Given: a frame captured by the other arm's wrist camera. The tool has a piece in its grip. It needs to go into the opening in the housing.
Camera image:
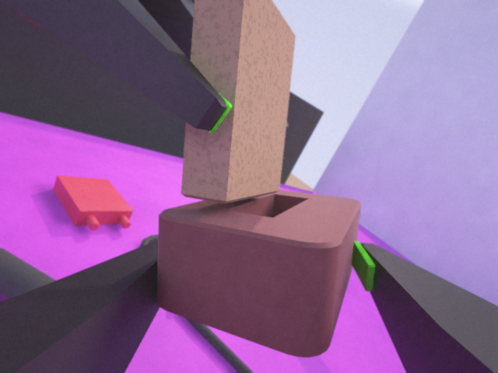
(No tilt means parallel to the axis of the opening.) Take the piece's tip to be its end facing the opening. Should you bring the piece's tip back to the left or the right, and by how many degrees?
The right, 2°
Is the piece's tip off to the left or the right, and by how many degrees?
The left, 2°
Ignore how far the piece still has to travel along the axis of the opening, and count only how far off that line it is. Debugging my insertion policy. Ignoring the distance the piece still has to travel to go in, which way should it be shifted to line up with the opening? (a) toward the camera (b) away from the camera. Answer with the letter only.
b
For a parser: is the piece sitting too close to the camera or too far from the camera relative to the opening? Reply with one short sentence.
It is too close to the camera.
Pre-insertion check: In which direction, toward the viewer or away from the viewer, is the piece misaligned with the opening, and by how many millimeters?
Toward the viewer, 7 mm
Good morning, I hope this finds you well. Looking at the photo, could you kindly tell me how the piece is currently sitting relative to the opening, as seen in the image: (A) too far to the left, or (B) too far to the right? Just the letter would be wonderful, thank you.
A
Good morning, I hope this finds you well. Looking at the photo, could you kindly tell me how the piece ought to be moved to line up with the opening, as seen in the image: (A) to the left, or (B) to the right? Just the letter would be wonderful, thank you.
B
